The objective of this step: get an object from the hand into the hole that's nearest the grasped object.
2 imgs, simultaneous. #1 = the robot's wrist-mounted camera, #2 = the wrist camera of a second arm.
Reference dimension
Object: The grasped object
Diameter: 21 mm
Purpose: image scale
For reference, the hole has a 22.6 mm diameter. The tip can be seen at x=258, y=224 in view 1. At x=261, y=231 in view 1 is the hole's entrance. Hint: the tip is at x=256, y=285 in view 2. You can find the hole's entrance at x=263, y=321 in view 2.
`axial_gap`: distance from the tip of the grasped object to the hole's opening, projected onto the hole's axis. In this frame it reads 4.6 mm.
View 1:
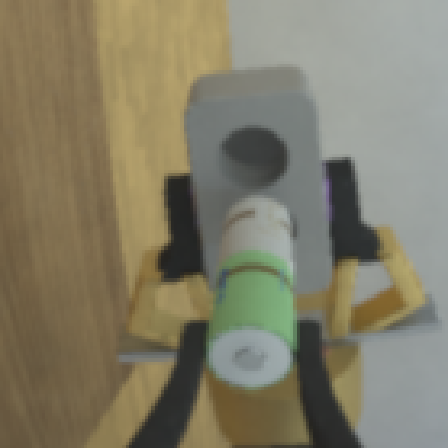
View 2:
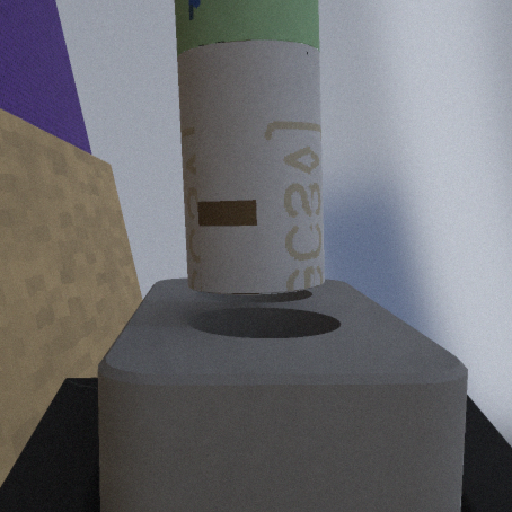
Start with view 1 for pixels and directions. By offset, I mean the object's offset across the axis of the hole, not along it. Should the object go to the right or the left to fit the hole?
It should go to the right.

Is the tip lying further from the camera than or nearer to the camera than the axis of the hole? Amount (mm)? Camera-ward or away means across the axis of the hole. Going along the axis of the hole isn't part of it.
Nearer, 5 mm

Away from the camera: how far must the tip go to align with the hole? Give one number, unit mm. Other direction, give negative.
5

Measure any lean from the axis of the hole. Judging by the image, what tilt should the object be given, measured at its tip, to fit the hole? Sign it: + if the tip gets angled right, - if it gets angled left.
-3°

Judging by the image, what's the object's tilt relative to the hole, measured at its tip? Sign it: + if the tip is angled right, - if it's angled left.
3°

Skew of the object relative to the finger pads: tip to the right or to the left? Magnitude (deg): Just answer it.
0 degrees
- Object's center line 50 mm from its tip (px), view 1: x=253, y=312
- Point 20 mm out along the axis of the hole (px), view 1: x=263, y=261
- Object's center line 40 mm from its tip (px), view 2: x=246, y=15
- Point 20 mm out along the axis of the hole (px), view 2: x=265, y=184
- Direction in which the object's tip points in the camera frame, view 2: [0.04, 0.99, 0.12]
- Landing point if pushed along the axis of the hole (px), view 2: x=255, y=314
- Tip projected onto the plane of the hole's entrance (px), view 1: x=257, y=218
